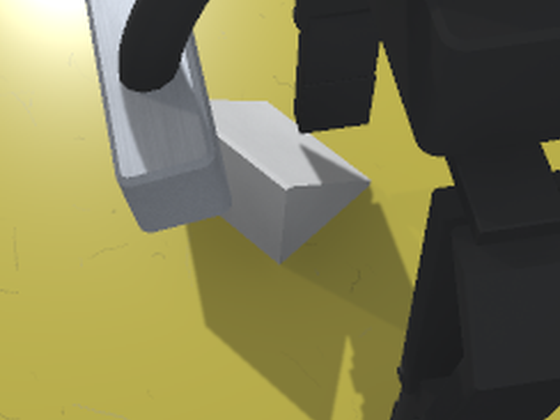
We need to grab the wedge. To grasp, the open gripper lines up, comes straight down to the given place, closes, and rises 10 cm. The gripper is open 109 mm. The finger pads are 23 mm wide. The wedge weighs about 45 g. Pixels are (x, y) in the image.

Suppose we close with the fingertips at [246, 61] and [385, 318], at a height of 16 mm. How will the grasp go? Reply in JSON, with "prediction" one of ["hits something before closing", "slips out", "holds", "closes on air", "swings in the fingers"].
{"prediction": "holds"}
